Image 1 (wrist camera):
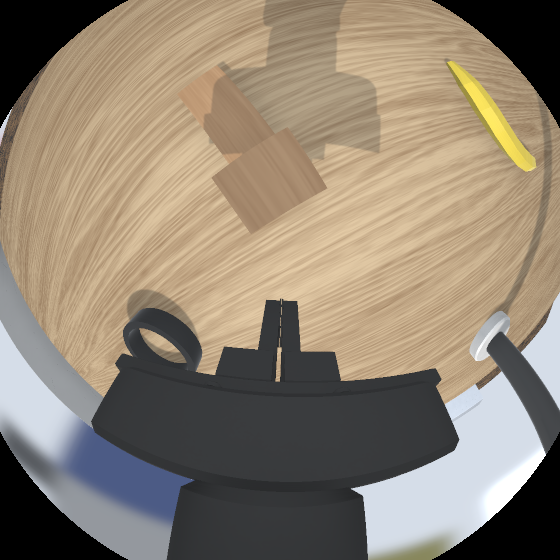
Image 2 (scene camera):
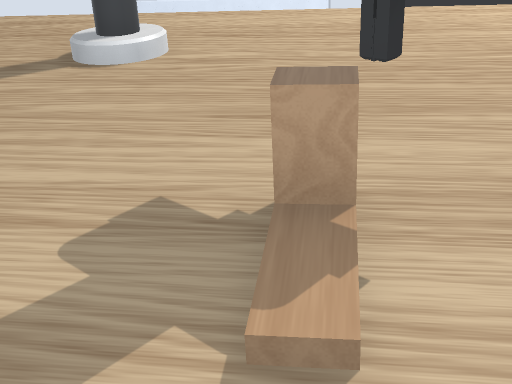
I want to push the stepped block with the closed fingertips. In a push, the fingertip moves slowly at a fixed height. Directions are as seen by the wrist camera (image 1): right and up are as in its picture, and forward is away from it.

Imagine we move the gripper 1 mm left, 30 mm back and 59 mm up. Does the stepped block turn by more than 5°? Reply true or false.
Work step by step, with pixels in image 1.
The push goes from [281, 309] to [279, 166].
In image 1, it goes mostly up.
The center of mass is at [254, 154]. Projected to the push's height, it's at [241, 141].
The push's line passes right of the center of mass.
Pushing up, right of the center of mass, turns it counterclockwise.
Answer: true
